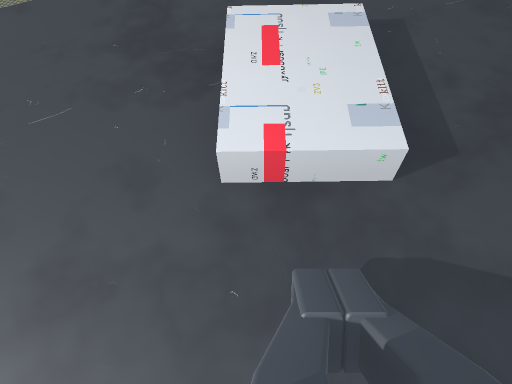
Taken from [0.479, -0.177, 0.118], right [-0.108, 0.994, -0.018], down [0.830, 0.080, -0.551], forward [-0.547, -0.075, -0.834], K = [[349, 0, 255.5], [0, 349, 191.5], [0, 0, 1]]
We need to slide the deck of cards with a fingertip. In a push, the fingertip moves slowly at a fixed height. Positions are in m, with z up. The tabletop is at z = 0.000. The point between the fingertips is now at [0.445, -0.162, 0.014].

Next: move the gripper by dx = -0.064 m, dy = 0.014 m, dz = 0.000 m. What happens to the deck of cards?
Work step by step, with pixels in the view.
The push goes from [325, 293] to [359, 135].
In the view, it goes mostly up.
The center of mass is at [299, 82]. Projected to the push's height, it's at [300, 75].
The push's line passes right of the center of mass.
Pushing up, right of the center of mass, turns it counterclockwise.
Answer: It slides, and turns counterclockwise by about 10° (seen from above).

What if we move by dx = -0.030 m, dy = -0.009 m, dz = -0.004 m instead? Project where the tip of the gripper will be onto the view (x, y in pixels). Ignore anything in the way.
[298, 210]
